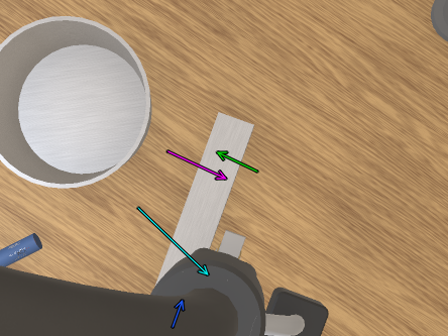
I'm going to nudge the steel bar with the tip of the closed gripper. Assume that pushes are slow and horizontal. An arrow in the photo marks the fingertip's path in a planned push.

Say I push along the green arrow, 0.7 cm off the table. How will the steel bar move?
It slides, and turns counterclockwise by about 20° (seen from above).
